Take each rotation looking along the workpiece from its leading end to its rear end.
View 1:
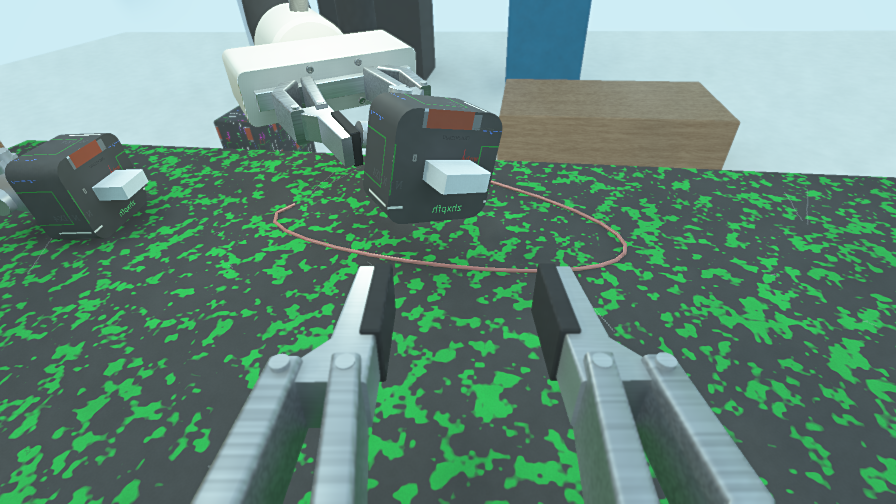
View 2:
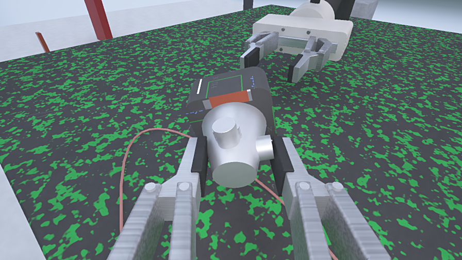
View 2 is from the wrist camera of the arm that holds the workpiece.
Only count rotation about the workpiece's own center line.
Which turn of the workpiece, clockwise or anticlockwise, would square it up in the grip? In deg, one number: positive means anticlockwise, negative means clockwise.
14

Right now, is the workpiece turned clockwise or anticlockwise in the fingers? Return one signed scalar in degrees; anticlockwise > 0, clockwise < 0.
-14

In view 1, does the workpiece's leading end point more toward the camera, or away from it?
toward
